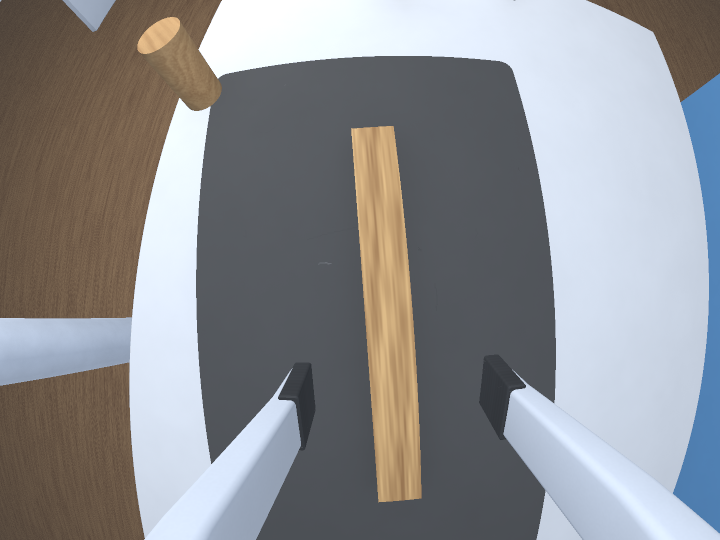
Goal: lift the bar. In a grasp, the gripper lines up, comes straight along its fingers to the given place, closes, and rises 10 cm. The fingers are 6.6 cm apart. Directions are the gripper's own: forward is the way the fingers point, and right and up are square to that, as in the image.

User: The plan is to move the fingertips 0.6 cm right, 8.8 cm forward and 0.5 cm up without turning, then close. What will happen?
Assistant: It's held firmly, and lifts cleanly.

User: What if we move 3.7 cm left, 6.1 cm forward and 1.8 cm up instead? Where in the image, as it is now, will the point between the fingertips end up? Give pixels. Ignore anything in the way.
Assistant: [322, 304]

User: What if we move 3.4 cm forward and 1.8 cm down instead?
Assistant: [393, 384]
